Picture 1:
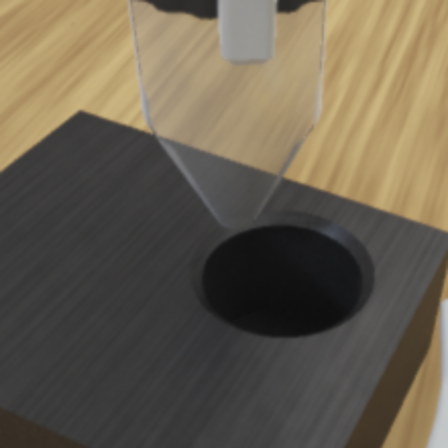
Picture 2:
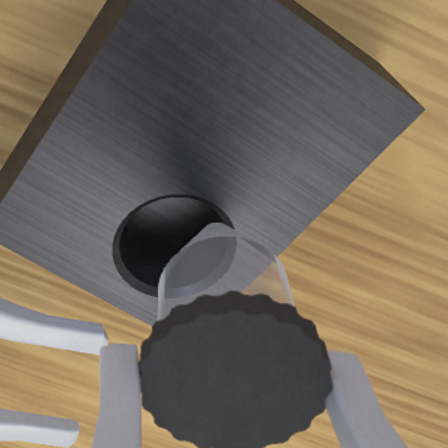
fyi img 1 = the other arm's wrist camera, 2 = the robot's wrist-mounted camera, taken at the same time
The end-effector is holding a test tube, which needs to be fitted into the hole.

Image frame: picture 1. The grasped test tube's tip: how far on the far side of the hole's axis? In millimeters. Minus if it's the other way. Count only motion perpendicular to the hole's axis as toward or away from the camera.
8.7
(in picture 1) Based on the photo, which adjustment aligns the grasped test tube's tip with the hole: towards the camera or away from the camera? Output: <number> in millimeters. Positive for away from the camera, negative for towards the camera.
-8.7
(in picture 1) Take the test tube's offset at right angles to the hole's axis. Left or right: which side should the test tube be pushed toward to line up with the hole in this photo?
right
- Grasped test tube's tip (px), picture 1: [236, 215]
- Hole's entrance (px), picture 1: [283, 269]
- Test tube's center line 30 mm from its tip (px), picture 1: [231, 79]
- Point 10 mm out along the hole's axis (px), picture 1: [285, 227]
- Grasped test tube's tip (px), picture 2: [215, 234]
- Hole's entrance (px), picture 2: [173, 249]
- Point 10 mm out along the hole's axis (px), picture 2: [177, 269]
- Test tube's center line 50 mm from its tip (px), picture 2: [229, 360]
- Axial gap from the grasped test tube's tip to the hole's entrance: 5.0 mm
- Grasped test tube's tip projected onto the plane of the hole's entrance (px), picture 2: [213, 224]
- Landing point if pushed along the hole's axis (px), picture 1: [236, 236]
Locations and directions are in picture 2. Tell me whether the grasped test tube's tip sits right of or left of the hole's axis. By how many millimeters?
Right, 11.3 mm
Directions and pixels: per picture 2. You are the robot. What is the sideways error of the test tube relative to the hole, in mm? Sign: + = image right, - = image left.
+11.3 mm
